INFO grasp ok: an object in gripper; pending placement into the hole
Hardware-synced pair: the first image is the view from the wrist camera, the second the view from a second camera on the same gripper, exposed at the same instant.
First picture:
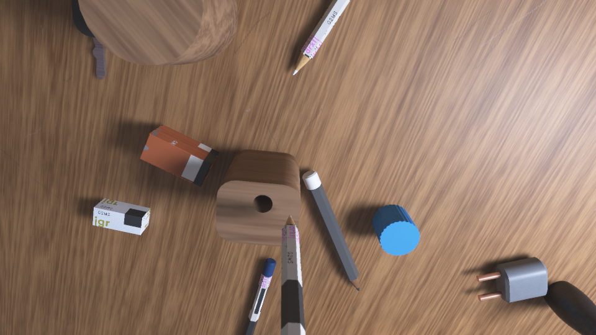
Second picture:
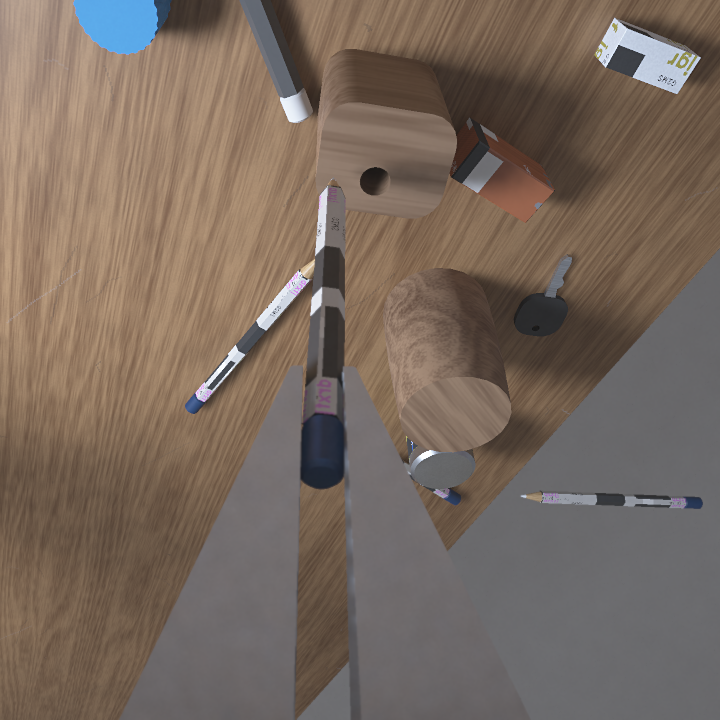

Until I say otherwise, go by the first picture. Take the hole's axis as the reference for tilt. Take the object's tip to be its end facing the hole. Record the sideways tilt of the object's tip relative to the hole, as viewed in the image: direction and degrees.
Left, 2°
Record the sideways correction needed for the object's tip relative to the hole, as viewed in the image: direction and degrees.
Right, 2°
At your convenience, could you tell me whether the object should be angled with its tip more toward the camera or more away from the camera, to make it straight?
Away
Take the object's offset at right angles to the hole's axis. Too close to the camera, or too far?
Too far.
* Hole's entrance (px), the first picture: [262, 203]
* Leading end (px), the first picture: [289, 215]
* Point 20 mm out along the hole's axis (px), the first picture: [259, 222]
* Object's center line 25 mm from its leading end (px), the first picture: [290, 244]
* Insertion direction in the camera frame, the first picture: [-0.01, -0.36, 0.93]
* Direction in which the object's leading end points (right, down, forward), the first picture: [-0.04, -0.41, 0.91]
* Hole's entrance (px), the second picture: [375, 181]
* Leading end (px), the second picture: [333, 178]
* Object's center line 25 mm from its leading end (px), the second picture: [332, 212]
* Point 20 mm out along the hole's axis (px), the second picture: [378, 210]
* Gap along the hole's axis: 6.6 mm
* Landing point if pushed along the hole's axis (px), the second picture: [333, 169]
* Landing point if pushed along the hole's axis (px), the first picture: [289, 209]
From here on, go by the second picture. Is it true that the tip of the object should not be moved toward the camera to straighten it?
No
